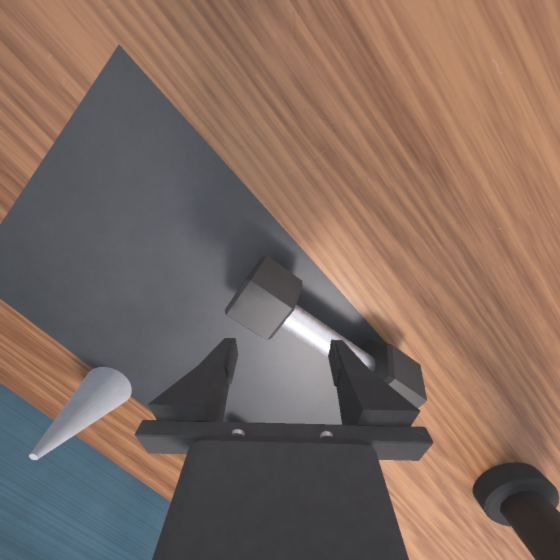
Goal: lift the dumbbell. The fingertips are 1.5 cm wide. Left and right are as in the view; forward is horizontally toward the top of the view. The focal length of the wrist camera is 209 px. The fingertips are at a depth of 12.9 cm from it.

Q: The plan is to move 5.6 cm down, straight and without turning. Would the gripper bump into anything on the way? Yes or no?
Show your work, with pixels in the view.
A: Path of the gripper's tip: (283, 347) to (283, 309)
Height above the table: 9.1 cm to 3.5 cm
After 3.3 cm, a finger hits the dumbbell at (246, 326).
Answer: Yes
